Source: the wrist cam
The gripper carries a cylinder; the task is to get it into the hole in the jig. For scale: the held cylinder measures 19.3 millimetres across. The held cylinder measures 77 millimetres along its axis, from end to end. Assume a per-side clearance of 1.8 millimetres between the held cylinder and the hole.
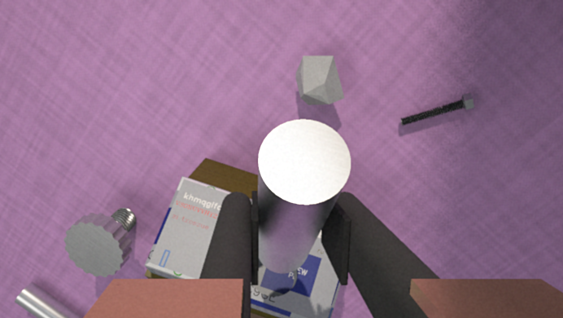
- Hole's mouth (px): [273, 271]
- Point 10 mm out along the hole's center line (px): [275, 267]
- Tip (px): [282, 247]
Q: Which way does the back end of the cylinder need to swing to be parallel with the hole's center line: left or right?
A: Right
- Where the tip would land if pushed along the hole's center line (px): [273, 269]
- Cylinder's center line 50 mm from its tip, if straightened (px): [300, 203]
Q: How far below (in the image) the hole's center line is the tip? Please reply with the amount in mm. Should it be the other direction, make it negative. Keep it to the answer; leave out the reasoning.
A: -0.9
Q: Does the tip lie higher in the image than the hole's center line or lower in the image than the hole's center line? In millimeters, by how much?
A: Higher, 0.9 mm
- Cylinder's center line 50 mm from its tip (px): [293, 203]
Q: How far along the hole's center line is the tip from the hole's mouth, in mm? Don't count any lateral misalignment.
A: Can't tell exactly from nearly end-on: probably 36 to 58 mm. A side view would settle it.
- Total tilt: 2 deg
